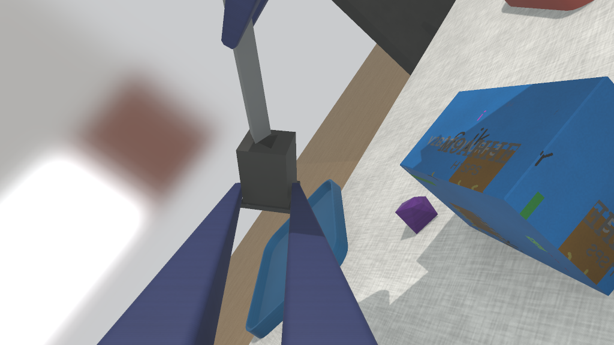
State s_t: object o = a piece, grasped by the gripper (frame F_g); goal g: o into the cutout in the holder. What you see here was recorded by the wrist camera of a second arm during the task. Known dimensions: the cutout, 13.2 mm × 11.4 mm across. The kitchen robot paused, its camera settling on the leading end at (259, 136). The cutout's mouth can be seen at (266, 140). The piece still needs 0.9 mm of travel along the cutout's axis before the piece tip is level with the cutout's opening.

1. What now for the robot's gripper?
Tilt the piece's tail end 4.8° to the right, pivoting on its leading end. Twist it 29.4° anticlockwise, as seen from its tail end. Move the piece 4 mm to the right and 3 mm toward the viewer. Then push it straight in.
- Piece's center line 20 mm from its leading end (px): (251, 99)
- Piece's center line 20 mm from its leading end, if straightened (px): (255, 98)
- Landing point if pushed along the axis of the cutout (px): (259, 138)
